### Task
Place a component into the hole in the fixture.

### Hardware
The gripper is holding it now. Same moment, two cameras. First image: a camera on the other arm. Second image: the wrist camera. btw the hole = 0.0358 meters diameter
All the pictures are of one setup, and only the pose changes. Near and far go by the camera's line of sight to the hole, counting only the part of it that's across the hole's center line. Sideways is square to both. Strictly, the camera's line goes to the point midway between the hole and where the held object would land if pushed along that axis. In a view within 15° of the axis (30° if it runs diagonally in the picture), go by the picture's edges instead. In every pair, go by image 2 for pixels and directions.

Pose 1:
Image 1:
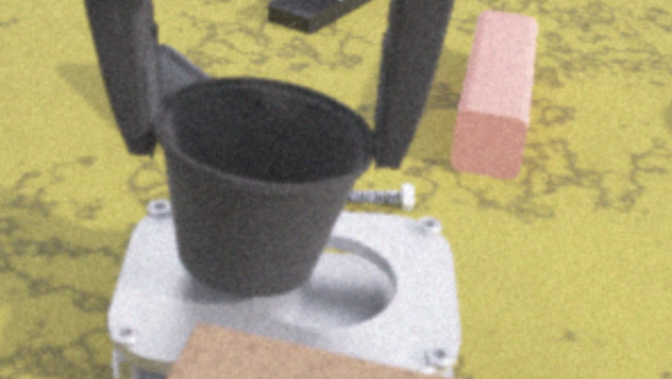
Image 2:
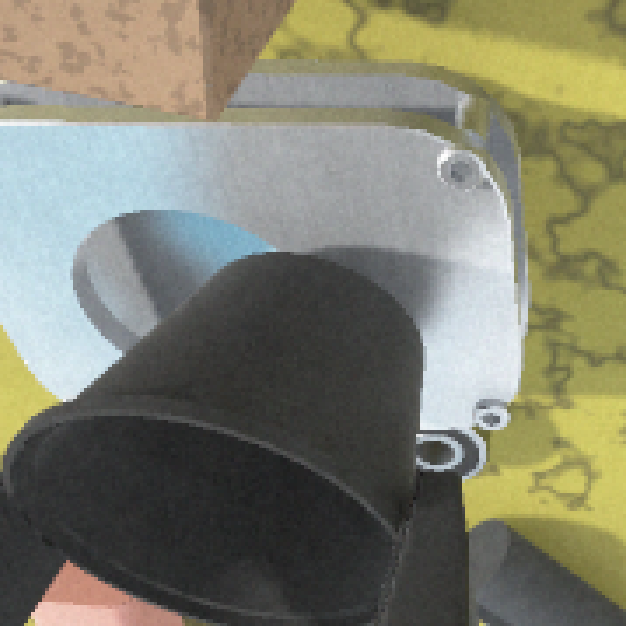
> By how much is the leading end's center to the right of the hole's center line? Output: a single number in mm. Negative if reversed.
16.3
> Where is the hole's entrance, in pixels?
(200, 307)

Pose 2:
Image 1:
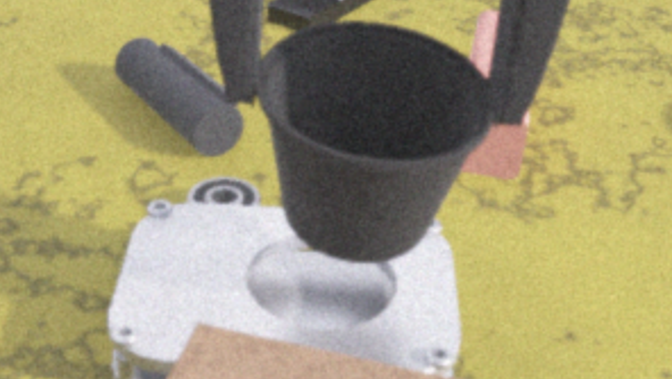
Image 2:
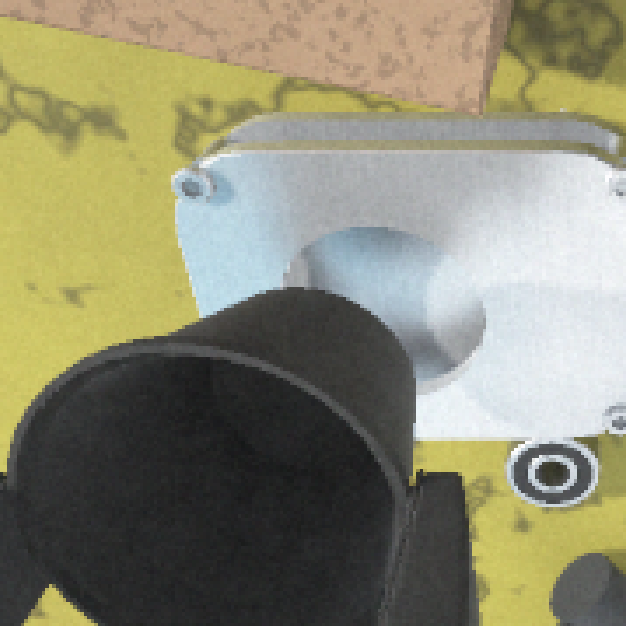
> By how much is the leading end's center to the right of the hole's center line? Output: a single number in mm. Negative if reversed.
-6.5
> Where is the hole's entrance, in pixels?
(382, 318)
